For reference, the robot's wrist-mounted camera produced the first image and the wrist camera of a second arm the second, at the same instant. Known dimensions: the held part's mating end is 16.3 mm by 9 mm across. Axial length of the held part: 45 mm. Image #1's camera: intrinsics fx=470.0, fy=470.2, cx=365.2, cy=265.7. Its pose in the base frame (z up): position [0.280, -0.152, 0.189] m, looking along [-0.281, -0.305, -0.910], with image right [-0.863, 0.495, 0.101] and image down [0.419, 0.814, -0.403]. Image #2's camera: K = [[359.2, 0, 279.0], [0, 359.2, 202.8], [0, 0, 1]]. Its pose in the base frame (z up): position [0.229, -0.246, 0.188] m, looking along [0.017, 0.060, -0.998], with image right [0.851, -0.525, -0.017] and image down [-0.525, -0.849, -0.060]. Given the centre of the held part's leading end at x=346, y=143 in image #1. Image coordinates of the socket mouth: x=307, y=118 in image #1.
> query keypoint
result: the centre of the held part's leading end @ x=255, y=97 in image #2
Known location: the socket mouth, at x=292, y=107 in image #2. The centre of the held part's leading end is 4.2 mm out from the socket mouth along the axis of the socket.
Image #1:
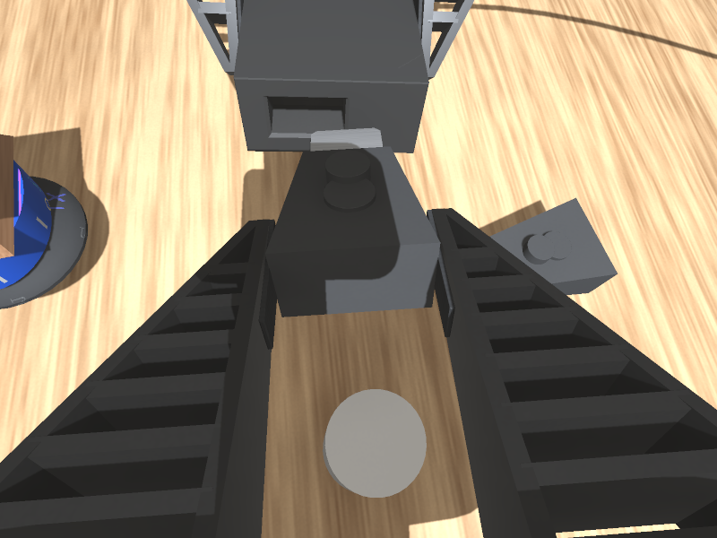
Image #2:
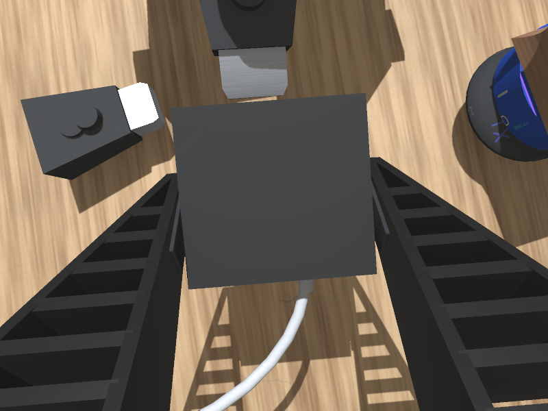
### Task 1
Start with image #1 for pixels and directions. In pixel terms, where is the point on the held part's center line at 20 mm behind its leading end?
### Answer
x=349, y=194
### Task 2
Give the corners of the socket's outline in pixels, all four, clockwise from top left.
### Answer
x=266, y=98, x=346, y=100, x=344, y=136, x=271, y=135
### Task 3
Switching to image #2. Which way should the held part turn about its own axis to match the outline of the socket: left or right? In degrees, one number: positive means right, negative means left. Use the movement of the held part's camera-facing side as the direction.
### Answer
-5.0
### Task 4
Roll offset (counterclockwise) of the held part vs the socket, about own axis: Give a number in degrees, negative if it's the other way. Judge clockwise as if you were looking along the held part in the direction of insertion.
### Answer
+5.0
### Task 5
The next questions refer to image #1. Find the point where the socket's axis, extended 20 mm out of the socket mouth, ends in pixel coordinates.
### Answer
x=306, y=181
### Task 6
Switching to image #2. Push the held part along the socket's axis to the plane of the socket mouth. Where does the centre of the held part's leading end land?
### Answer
x=256, y=113
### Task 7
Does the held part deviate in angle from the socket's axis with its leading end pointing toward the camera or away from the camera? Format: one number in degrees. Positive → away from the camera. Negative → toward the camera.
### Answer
+11.6
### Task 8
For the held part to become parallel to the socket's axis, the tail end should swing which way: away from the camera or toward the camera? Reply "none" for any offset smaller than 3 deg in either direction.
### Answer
away
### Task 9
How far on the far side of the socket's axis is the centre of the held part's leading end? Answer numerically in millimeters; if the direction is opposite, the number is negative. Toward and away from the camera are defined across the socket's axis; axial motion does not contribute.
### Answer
+3.8
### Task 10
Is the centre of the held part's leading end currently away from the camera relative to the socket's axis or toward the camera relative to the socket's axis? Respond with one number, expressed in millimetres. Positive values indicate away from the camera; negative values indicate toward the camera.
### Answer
+3.8
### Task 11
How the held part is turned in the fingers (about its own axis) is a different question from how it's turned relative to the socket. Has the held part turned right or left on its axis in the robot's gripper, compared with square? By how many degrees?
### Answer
0.0 deg
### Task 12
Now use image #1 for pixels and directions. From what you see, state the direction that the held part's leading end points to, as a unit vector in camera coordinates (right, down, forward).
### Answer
[-0.06, -0.73, 0.68]
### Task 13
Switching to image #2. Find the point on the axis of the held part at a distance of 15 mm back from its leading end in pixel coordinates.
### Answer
x=250, y=34
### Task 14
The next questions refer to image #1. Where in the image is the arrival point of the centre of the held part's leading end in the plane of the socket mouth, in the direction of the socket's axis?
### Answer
x=345, y=131
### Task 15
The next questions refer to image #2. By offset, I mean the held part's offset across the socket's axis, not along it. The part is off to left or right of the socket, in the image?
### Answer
Left
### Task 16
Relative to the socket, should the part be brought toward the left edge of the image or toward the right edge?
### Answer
It should be brought toward the right edge.
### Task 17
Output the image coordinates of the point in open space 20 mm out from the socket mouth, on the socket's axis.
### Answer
x=286, y=25
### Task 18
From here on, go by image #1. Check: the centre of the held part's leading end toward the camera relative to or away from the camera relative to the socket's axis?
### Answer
away
